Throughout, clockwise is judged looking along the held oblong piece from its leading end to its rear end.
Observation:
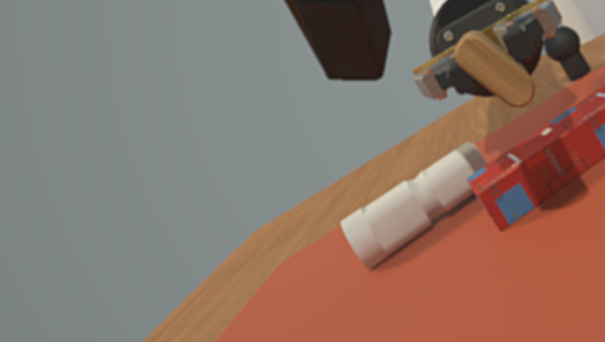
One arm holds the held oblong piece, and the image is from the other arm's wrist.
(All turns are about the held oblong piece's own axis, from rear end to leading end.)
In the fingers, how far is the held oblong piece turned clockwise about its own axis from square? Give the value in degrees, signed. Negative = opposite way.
-21
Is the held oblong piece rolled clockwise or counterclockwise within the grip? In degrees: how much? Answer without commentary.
21° counterclockwise
